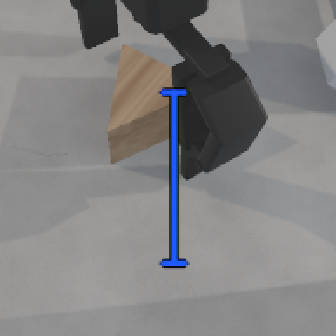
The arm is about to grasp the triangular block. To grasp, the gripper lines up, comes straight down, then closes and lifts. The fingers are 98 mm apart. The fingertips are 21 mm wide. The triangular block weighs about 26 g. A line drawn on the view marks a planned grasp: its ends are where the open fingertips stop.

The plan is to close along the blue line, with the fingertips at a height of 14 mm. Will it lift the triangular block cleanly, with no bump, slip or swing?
No.
